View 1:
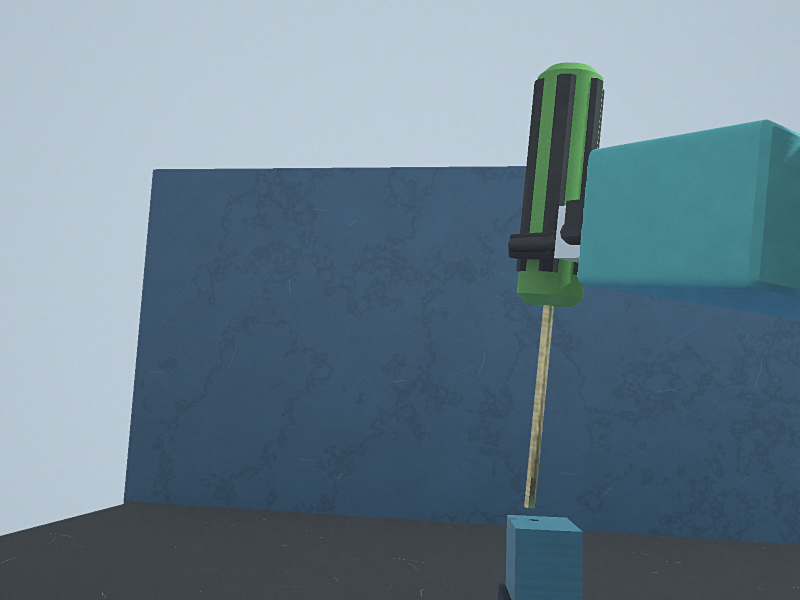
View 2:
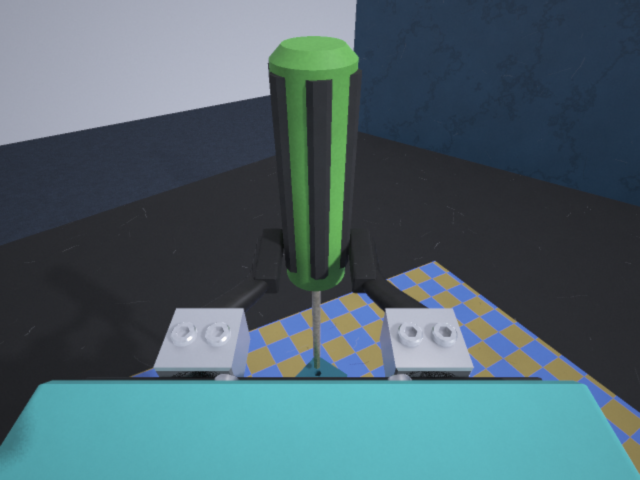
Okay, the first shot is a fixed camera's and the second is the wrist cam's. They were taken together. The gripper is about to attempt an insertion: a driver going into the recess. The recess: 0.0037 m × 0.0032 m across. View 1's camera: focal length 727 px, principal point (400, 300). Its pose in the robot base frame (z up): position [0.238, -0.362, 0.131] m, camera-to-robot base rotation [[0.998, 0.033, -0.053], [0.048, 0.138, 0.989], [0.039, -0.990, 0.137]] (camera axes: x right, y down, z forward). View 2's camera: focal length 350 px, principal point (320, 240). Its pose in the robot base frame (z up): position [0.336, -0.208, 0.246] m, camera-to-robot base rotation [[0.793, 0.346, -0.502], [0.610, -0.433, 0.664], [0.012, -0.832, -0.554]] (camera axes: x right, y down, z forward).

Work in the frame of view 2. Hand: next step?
Tilt the driver's tail end 7.1° away from the camera, pivoting on its tip. Twist it 22.4° counterclockwise, as seen from its tail end. Move the driver 1.4 mm towards the camera. Then push it straight in.
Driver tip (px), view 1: (529, 507)
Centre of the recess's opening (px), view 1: (533, 520)
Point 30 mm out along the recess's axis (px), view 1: (534, 424)
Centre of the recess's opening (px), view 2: (317, 373)
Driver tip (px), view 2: (316, 366)
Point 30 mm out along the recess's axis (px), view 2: (318, 331)
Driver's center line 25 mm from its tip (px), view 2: (316, 336)
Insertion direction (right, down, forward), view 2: [-0.01, 0.83, 0.55]
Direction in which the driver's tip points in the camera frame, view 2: [0.00, 0.76, 0.65]
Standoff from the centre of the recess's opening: 3.6 mm
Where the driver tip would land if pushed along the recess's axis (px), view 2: (316, 370)
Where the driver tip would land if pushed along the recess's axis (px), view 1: (529, 519)
